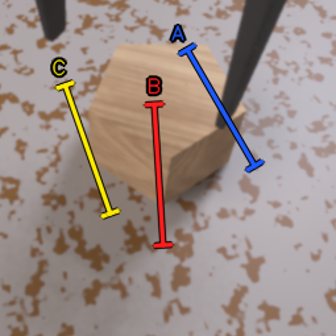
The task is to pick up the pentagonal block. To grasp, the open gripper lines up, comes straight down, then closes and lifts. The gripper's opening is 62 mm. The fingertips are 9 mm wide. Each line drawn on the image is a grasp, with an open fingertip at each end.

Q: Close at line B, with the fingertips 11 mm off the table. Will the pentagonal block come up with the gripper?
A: No
